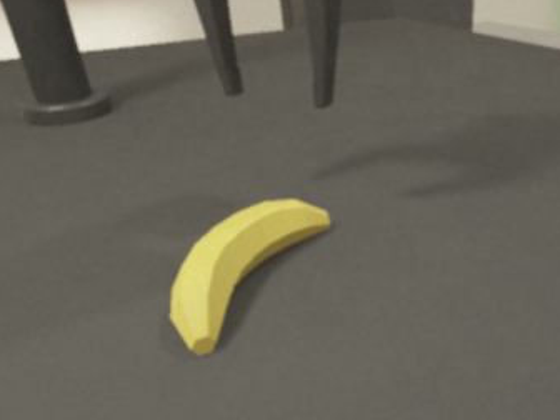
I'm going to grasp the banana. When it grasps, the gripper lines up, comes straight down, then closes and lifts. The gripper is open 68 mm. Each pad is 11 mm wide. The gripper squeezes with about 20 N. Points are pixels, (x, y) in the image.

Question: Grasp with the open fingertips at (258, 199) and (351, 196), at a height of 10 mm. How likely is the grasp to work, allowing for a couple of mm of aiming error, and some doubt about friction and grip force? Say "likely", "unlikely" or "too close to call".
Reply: unlikely
